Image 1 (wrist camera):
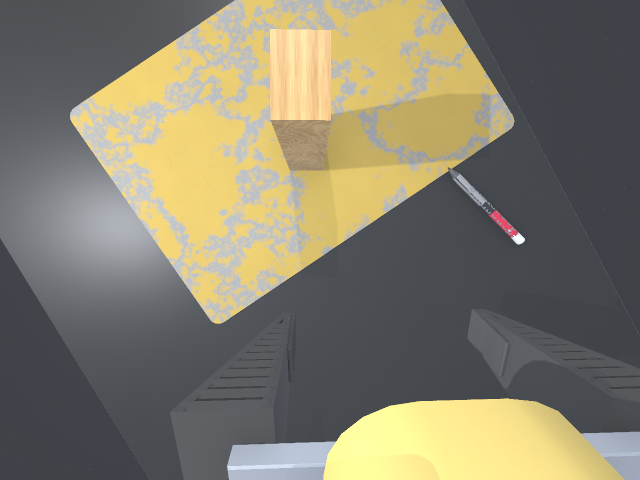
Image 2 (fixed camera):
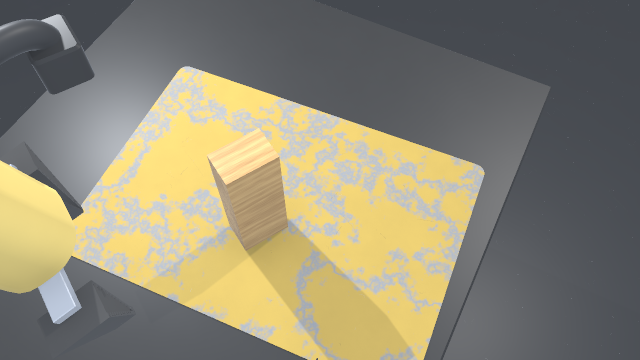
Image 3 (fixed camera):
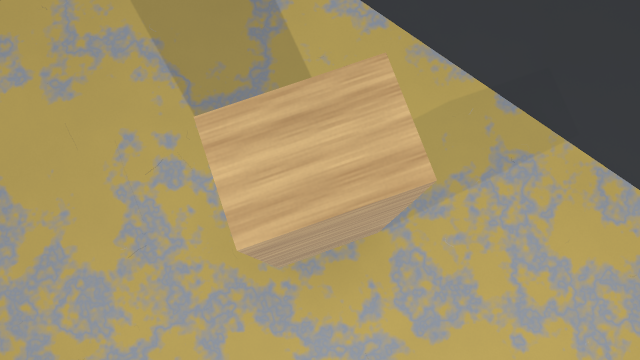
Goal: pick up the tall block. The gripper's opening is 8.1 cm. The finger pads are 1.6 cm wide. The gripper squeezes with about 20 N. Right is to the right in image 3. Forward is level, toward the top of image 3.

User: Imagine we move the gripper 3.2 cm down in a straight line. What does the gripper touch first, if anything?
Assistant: Nothing
